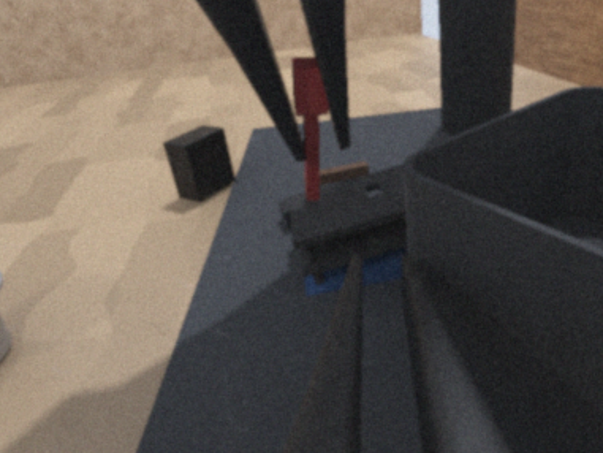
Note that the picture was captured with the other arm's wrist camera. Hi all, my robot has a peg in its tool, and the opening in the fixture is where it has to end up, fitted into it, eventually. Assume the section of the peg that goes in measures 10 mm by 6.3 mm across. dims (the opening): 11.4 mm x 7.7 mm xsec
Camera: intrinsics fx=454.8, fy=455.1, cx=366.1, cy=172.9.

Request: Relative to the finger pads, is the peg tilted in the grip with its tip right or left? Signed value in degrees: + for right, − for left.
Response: -14
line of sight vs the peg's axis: 52 degrees
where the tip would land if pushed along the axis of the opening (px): (314, 198)
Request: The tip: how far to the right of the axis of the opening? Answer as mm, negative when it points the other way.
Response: -30
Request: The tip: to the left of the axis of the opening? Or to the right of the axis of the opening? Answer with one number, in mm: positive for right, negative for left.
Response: -30
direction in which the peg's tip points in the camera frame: [-0.05, 0.81, 0.58]
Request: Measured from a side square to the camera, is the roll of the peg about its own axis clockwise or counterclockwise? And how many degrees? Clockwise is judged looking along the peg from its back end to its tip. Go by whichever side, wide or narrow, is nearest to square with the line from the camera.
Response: Can't tell exactly from this view: somewhere between 17 degrees clockwise and 20 degrees counterclockwise. A closer look or another angle would help.
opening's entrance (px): (374, 189)
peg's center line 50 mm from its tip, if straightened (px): (282, 100)
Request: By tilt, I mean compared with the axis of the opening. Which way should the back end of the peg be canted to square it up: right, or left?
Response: It should be canted left.
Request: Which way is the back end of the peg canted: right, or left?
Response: It's canted right.
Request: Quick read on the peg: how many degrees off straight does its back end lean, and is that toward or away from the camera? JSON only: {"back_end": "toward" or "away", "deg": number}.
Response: {"back_end": "toward", "deg": 12}
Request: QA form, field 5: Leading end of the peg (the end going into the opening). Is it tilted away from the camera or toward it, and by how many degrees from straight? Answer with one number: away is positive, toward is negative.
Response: 12°
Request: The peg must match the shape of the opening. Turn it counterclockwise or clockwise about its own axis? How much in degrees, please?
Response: Can't tell exactly from this view: somewhere between 17 degrees clockwise and 20 degrees counterclockwise. I'd look again from closer, or from another side.
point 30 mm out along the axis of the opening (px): (360, 134)
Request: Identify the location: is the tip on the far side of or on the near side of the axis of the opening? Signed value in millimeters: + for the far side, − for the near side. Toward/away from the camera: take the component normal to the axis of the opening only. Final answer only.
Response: 8
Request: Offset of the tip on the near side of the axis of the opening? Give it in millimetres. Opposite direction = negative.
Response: -8
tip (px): (312, 194)
